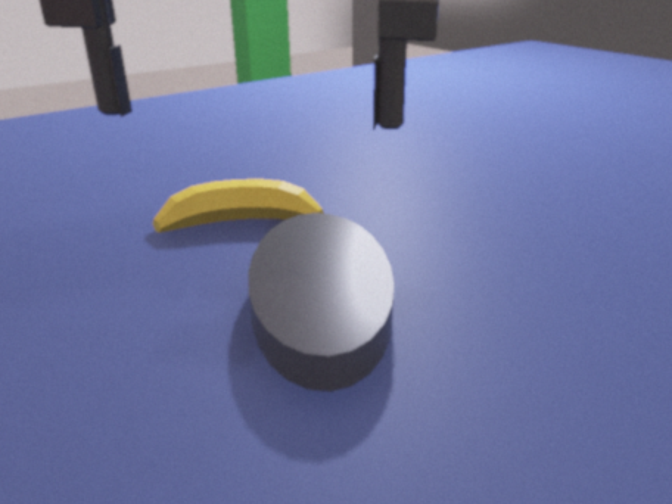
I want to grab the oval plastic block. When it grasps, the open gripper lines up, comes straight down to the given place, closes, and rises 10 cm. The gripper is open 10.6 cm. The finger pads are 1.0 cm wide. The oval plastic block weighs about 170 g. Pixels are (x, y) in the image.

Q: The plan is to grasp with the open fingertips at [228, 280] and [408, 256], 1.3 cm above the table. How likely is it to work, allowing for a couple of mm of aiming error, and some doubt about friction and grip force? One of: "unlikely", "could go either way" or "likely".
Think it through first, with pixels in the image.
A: Way in: clear.
The fingers overlap it by 0.7 cm from their tips.
Width at the pads: 7.8 cm
Once gripped, the pads press on it about 5° from head-on.
Weight: about 170 g
Center of mass: [320, 285], 1.5 cm horizontally from the middle of where it's gripped
The pads can hold that.
Answer: likely
